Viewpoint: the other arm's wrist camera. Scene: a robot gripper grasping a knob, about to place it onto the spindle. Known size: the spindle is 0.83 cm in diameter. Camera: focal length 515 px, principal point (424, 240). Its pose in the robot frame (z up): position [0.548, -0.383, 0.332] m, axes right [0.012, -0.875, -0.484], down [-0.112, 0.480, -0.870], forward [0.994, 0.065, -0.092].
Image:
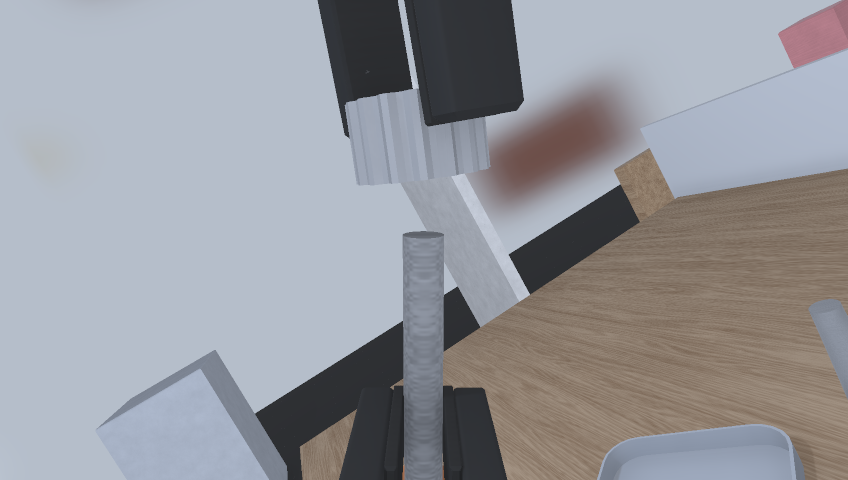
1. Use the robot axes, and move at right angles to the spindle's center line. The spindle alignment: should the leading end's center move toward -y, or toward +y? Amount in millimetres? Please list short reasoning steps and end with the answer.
Move to the right ≈ 0.0 mm, along [0.01, -0.87, -0.48]
Move away from the viewer ≈ 0.0 mm, along [1.00, -0.02, 0.07]
y: 0.0 × -0.87 + 0.0 × -0.02 = 0.0 mm
So: 0.0 mm
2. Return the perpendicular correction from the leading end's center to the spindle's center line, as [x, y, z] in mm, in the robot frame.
[0.0, 0.0, 0.0]
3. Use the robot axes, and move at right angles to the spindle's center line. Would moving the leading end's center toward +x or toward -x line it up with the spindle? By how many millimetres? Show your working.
Move to the right ≈ 0.0 mm, along [0.01, -0.87, -0.48]
Move away from the viewer ≈ 0.0 mm, along [1.00, -0.02, 0.07]
x: 0.0 × 0.01 + 0.0 × 1.0 = 0.0 mm
So: 0.0 mm
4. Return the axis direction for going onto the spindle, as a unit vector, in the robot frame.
[0.07, 0.48, -0.87]
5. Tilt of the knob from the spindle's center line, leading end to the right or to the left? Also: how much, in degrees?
7 deg right
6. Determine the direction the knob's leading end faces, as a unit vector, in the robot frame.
[0.08, 0.37, -0.93]
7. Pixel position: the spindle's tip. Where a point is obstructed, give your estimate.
(423, 234)
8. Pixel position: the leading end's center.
(423, 175)
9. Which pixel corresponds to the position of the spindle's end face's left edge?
(402, 234)
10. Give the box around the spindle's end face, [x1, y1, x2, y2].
[402, 231, 444, 238]
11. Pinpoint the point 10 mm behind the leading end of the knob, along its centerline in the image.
(416, 123)
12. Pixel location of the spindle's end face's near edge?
(423, 238)
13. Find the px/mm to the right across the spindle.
5.0
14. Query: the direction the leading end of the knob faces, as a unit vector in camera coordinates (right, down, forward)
[0.13, 0.97, 0.18]
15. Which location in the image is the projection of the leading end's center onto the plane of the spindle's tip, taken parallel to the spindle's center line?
(423, 234)
